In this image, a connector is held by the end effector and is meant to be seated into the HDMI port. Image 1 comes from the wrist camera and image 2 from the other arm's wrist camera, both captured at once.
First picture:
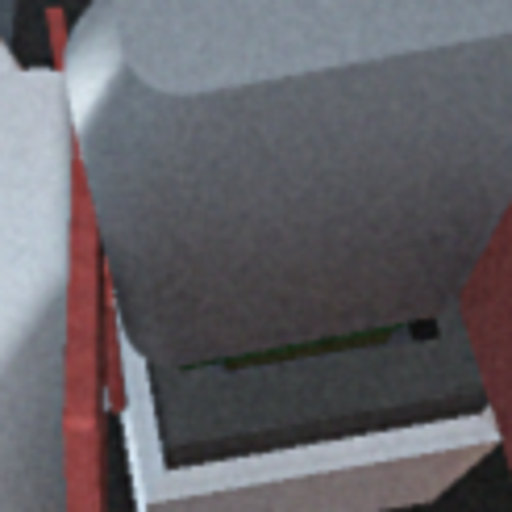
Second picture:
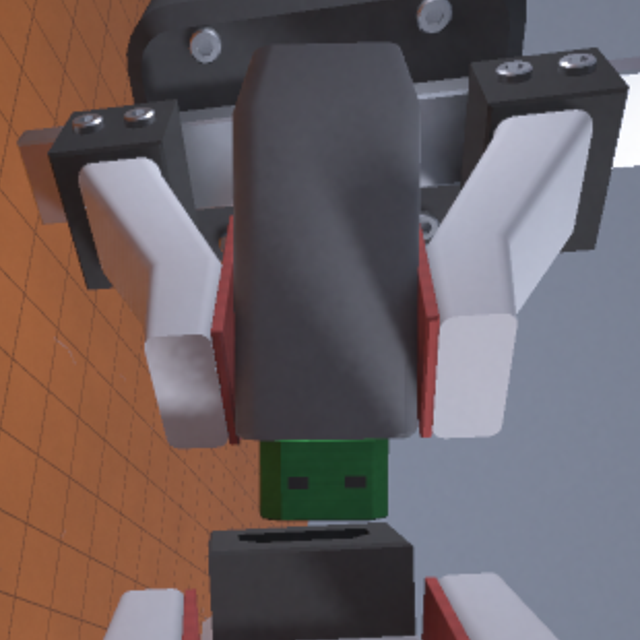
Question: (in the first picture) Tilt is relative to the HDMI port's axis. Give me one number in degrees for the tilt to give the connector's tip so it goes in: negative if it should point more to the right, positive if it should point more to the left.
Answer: +2.4°
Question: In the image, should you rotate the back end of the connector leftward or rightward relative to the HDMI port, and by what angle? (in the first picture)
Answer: Rightward, 2.4°
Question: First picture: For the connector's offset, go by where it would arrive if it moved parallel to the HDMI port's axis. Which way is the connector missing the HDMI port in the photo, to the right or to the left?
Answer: It's missing it to the left.
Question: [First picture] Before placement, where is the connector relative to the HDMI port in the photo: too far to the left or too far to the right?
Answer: It's too far to the left.
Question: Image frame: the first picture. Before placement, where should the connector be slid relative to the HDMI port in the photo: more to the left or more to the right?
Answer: It should be slid more to the right.
